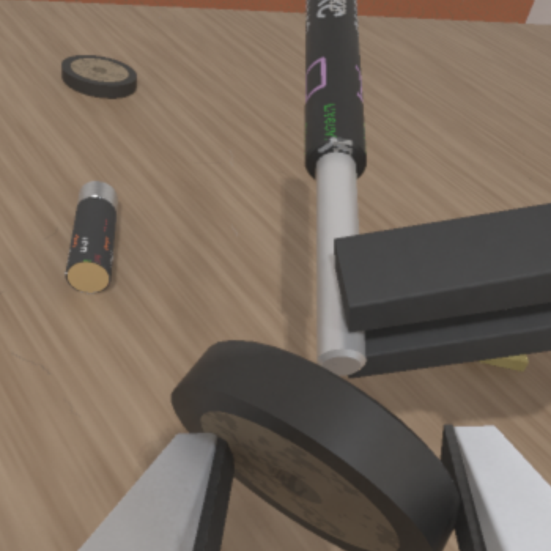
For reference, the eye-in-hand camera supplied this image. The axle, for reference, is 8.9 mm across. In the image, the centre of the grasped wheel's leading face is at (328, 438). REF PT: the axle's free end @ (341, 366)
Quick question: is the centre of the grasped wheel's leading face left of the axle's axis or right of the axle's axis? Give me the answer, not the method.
left

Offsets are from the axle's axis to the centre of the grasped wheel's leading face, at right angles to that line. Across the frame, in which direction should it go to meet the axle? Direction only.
right

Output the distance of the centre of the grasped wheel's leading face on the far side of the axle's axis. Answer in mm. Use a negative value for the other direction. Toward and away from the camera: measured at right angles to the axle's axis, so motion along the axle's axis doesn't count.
-4.6
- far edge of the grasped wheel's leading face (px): (330, 486)
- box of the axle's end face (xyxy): [322, 356, 360, 375]
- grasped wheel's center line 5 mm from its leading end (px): (311, 463)
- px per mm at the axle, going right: 5.6
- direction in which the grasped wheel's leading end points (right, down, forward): [0.51, -0.73, 0.45]
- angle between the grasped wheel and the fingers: 40.9 degrees
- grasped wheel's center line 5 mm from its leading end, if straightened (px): (328, 467)
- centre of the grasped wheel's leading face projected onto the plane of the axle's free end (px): (326, 353)
